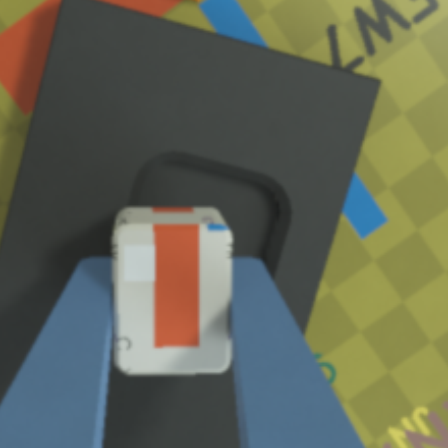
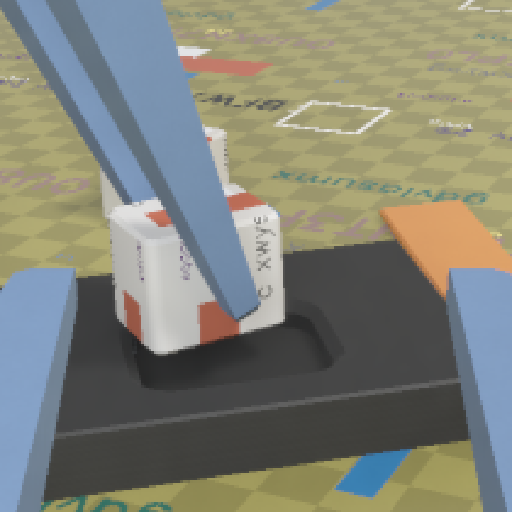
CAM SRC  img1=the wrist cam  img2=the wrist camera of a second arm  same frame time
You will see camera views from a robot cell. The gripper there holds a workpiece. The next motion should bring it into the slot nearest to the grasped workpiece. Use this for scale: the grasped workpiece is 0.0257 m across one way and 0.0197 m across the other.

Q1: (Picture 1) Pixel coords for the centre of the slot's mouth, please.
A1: (197, 255)

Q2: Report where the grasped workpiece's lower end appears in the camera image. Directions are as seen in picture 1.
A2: (168, 273)

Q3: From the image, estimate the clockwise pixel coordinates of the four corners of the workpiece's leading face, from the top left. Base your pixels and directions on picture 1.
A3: (121, 211), (216, 210), (215, 333), (122, 334)

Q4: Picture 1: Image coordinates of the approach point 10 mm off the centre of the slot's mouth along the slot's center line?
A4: (201, 266)

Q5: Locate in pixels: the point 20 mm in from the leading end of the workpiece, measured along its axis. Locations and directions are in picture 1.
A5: (172, 299)

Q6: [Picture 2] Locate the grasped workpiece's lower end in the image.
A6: (200, 320)

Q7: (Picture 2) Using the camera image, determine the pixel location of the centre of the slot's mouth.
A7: (229, 341)

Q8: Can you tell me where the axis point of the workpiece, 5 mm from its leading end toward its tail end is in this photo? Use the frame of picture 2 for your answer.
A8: (198, 295)

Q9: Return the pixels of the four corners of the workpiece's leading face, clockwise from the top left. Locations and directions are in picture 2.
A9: (118, 317), (238, 288), (283, 323), (158, 356)

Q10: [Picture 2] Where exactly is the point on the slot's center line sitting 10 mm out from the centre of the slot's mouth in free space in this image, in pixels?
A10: (226, 289)

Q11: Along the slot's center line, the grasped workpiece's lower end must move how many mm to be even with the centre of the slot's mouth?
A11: 3 mm

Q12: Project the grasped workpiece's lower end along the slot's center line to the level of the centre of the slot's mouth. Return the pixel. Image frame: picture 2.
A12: (201, 333)

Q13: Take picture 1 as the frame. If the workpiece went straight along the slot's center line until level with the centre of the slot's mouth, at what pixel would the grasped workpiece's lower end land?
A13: (168, 270)

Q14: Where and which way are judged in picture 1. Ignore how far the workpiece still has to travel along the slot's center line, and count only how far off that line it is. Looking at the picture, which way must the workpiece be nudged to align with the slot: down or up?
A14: Up

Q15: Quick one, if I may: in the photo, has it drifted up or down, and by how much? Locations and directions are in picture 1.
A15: Down, 3 mm

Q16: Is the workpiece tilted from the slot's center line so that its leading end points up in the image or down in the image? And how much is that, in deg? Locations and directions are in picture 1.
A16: 0 deg

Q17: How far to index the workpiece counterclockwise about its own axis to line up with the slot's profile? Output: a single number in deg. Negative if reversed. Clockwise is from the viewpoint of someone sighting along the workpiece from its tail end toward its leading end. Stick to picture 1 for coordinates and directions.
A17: -15

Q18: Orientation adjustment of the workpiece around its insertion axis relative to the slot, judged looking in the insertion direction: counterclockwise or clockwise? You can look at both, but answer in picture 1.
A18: clockwise

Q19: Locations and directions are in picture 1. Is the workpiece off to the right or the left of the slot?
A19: It's off to the left.

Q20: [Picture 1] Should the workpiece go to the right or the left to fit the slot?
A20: It should go to the right.

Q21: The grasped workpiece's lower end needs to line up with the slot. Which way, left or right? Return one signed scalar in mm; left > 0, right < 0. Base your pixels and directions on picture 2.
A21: -5

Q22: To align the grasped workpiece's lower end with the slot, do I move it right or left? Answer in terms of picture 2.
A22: Right

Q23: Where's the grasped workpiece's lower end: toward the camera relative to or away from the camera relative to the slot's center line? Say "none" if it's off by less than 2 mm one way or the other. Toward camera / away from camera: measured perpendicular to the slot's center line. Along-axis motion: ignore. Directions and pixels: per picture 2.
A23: Away

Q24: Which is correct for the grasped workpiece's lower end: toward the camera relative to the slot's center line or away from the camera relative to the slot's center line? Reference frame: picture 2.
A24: Away
